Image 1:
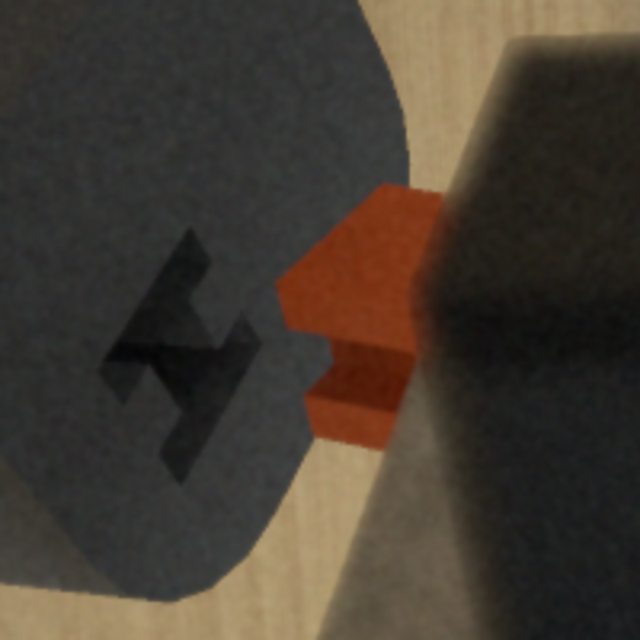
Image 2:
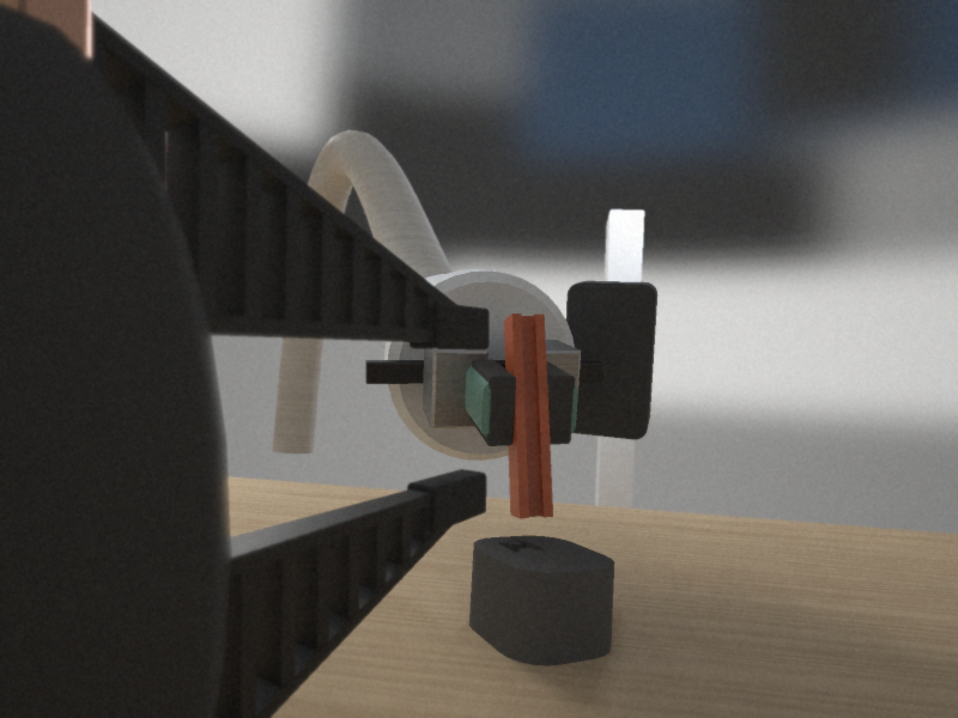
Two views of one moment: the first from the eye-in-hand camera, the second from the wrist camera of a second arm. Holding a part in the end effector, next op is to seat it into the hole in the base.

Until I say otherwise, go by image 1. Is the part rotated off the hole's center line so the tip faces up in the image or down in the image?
up
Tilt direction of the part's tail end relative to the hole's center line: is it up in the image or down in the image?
down
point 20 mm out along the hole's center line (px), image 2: [524, 477]
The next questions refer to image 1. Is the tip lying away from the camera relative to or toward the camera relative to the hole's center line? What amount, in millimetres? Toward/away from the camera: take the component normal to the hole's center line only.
away, 1 mm
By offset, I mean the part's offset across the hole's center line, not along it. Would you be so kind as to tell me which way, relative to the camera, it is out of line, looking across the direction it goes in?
Away from the camera
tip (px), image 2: [531, 515]
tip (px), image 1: [349, 308]
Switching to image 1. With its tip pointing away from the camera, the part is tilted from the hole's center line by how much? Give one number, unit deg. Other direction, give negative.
1.7
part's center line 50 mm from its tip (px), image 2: [524, 347]
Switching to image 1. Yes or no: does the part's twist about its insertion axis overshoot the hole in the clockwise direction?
Yes
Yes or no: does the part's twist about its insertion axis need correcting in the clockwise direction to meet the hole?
No
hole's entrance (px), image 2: [520, 546]
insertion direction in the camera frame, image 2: [-0.06, 1.00, -0.07]
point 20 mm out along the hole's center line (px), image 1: [517, 380]
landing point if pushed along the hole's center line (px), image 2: [529, 548]
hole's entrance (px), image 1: [185, 356]
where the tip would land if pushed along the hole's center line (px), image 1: [199, 298]
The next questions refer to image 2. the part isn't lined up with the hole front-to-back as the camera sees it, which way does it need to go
back, away from the camera
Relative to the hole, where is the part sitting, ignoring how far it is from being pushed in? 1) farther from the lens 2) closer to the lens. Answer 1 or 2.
2
